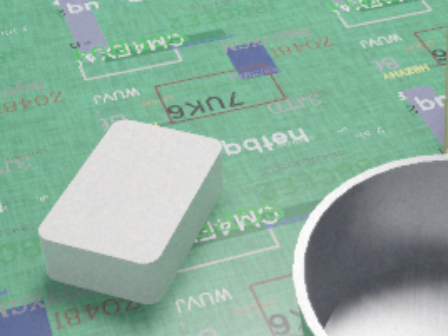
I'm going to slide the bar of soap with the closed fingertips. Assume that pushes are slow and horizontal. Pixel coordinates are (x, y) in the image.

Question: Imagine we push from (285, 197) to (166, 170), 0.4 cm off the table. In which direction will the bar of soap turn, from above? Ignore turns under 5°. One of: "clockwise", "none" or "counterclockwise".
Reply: counterclockwise
